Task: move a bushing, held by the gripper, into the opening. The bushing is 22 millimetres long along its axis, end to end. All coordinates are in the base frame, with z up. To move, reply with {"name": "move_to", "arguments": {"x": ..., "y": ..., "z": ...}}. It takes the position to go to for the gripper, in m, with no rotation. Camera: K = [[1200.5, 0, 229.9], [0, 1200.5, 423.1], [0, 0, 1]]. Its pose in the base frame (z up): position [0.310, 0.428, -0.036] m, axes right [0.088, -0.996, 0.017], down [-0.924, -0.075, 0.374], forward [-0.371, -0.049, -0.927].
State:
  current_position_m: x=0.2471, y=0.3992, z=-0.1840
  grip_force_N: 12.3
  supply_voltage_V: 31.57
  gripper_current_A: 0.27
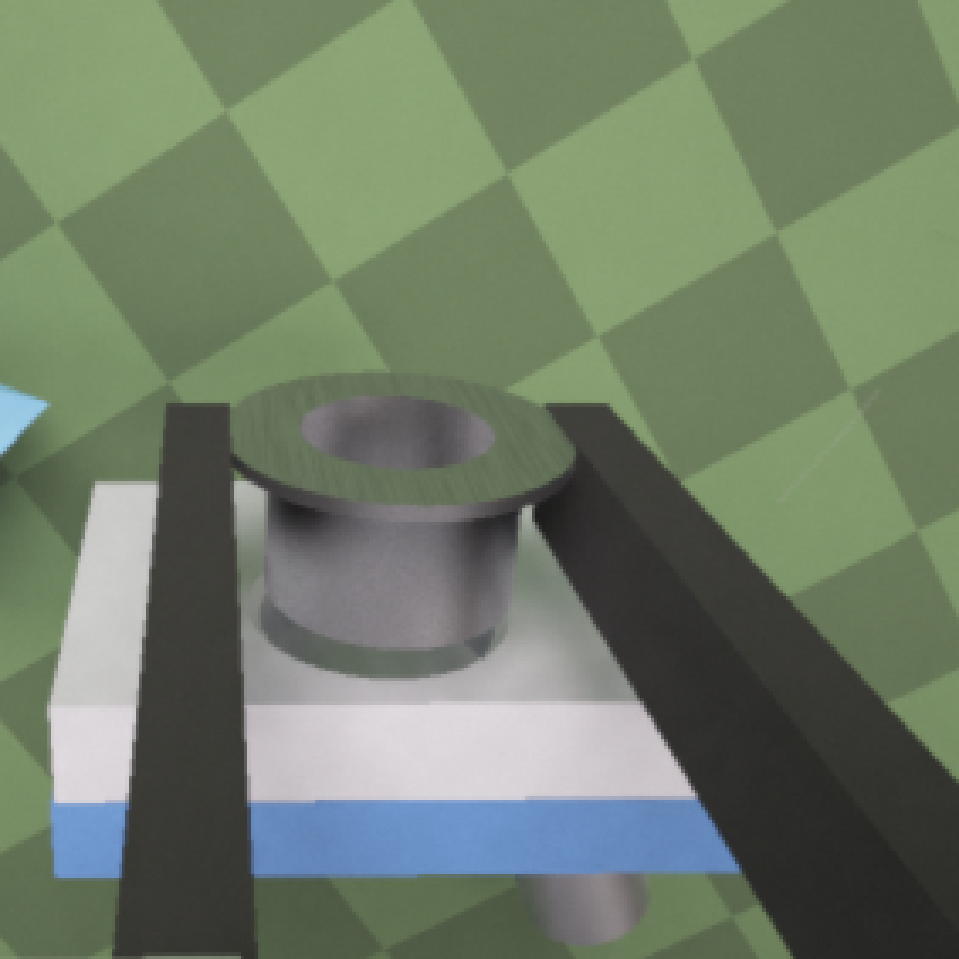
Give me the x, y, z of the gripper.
x=0.2471, y=0.3992, z=-0.1840
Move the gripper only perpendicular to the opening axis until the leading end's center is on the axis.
{"name": "move_to", "arguments": {"x": 0.2471, "y": 0.3988, "z": -0.1938}}
